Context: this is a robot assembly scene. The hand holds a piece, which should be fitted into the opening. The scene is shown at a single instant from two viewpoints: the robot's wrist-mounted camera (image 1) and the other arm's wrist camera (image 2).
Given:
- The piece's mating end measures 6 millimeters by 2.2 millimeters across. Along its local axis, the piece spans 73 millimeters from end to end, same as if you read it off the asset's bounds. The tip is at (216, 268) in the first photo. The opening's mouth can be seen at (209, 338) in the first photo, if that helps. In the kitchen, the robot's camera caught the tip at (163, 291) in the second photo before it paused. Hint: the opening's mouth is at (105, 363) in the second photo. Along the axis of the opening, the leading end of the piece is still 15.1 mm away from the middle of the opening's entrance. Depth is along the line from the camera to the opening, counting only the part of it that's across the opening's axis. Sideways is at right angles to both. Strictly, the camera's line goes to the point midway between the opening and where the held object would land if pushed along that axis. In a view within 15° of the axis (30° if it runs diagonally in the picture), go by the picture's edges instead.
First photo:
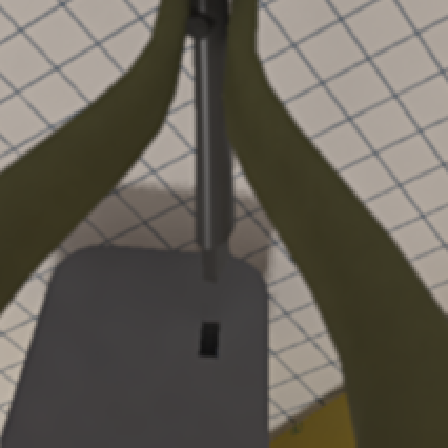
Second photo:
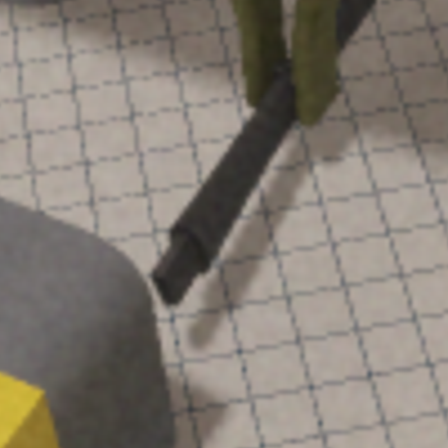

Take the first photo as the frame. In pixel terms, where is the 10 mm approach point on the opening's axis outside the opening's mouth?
(213, 297)

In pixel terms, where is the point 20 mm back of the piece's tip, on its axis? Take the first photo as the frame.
(214, 166)

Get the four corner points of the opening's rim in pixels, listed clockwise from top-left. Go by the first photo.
(202, 320), (219, 322), (217, 357), (198, 356)

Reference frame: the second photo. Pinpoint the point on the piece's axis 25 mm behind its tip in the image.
(237, 175)

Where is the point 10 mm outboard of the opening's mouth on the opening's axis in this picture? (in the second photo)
(143, 311)

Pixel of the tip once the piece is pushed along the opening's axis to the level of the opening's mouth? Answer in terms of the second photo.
(106, 369)

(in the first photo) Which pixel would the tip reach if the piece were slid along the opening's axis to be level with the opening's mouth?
(210, 332)

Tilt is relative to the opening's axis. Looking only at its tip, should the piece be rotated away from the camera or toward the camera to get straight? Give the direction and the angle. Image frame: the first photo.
Away from the camera, 3°

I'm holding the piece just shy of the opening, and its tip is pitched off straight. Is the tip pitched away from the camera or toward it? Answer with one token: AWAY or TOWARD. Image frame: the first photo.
TOWARD

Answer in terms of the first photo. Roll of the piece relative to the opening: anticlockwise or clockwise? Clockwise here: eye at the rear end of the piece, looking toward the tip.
clockwise

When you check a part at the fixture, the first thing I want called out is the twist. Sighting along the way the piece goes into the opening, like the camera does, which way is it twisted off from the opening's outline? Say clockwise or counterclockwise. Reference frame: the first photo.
clockwise

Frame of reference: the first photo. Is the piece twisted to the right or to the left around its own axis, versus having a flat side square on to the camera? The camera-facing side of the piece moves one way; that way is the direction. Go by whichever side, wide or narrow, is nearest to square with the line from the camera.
left

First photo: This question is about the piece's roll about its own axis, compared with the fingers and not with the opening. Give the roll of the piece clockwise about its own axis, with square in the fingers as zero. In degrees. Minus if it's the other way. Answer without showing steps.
18

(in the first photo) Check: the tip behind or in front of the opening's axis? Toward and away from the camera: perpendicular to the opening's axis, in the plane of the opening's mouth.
behind

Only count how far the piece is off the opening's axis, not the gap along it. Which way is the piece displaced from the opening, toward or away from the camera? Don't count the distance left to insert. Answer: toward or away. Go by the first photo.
away
